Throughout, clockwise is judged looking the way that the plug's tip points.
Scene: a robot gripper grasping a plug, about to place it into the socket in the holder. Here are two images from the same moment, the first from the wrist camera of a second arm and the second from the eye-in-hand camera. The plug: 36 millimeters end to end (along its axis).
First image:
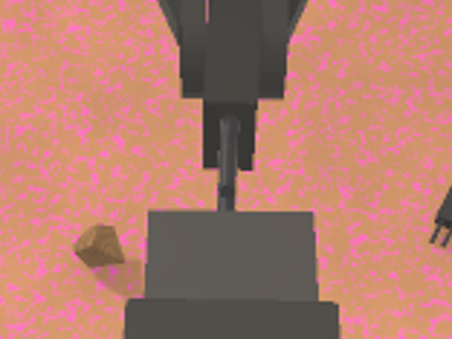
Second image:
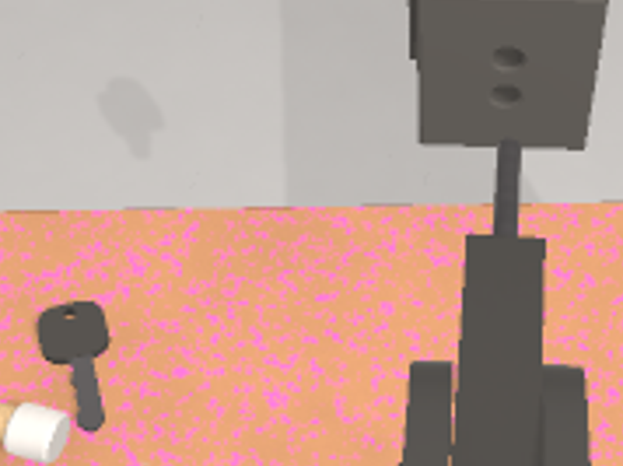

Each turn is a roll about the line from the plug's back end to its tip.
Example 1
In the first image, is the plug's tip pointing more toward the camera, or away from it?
toward

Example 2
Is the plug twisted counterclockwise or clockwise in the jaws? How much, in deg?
0°
